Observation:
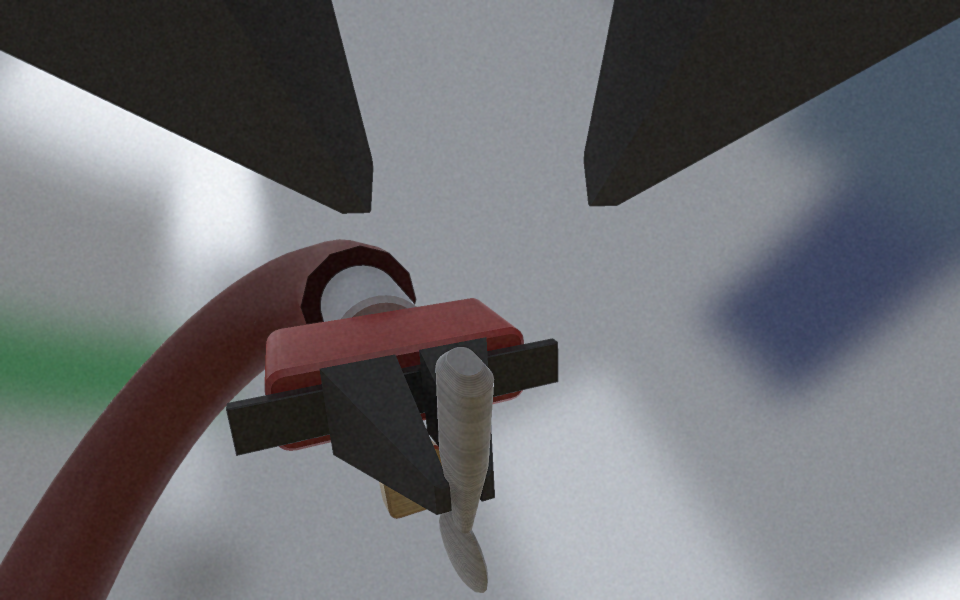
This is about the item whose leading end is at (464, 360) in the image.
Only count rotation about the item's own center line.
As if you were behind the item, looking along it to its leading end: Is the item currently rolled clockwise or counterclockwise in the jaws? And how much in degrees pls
Clockwise, 17.3°
